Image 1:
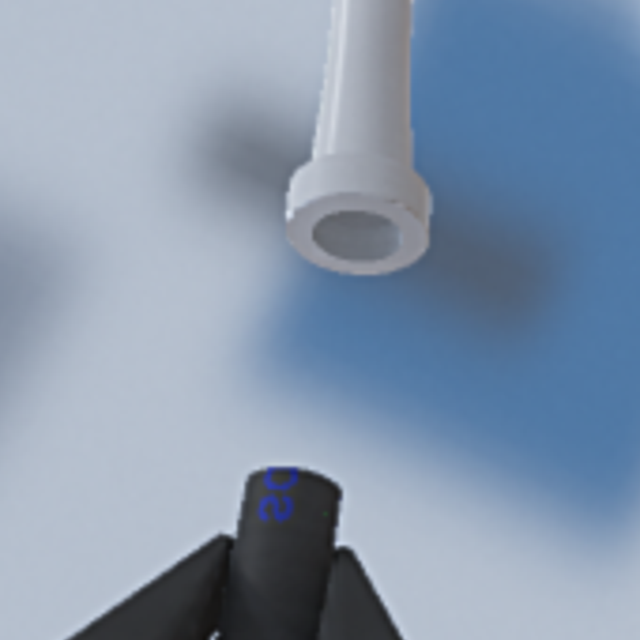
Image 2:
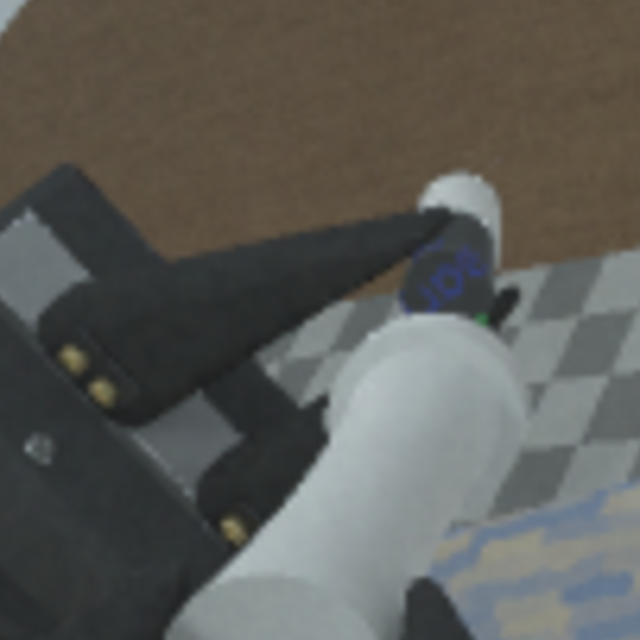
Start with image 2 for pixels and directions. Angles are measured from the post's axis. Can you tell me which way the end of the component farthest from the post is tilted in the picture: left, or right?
Left
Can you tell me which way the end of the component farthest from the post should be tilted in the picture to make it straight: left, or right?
Right
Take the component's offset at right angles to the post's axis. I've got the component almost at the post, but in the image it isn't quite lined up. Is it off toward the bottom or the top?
bottom
